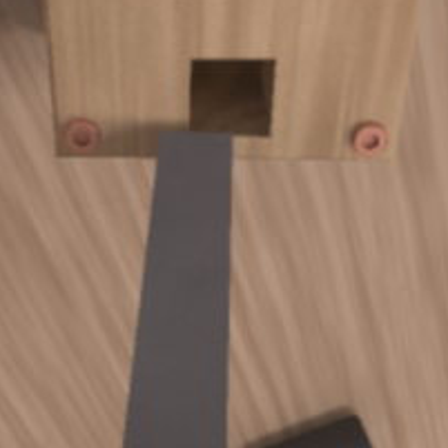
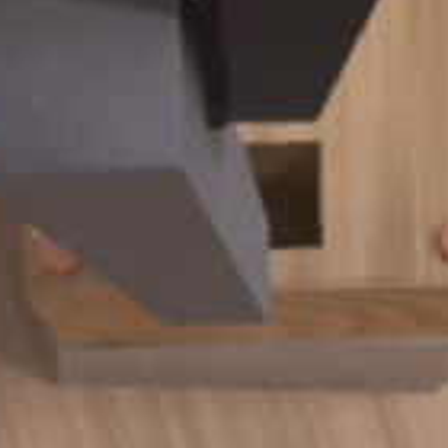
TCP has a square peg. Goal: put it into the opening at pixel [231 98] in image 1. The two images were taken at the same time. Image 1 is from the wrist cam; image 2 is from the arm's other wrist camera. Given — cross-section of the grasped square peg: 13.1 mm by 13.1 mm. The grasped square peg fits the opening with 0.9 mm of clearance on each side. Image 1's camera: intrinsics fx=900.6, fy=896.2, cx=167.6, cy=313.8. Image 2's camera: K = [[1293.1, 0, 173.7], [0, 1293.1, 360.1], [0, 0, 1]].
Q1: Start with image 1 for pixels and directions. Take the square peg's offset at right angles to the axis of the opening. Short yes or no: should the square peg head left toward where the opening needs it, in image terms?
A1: No
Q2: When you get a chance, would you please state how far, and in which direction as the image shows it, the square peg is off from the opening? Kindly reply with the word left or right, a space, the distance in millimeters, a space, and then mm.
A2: left 6.7 mm
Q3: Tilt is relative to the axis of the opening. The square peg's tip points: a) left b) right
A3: b
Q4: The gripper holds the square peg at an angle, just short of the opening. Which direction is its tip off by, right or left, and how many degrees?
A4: Right, 2 degrees
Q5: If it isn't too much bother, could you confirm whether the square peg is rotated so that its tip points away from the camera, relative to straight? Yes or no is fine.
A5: No
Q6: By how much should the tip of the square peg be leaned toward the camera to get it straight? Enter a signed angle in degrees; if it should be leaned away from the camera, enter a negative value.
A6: -7°
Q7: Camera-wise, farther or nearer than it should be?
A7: Farther
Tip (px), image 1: [195, 161]
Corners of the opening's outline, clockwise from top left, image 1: [190, 58], [276, 59], [270, 137], [189, 136]
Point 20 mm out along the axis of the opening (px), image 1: [234, 151]
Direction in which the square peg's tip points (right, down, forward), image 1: [0.06, -0.71, 0.70]
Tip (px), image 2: [218, 274]
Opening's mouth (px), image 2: [265, 195]
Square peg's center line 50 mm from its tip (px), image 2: [166, 200]
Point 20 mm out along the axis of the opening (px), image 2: [261, 139]
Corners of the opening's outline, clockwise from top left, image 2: [209, 143], [320, 140], [322, 248], [209, 250]
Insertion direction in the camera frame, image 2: [0.09, 0.20, 0.97]
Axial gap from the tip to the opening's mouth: 2.3 mm
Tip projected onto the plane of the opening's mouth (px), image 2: [219, 279]
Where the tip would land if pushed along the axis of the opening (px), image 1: [195, 155]
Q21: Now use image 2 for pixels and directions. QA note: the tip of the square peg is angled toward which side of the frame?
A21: Right
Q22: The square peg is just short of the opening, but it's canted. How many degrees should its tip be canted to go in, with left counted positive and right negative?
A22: +3°
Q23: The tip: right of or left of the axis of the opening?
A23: Left
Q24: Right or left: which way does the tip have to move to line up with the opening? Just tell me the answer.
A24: Right
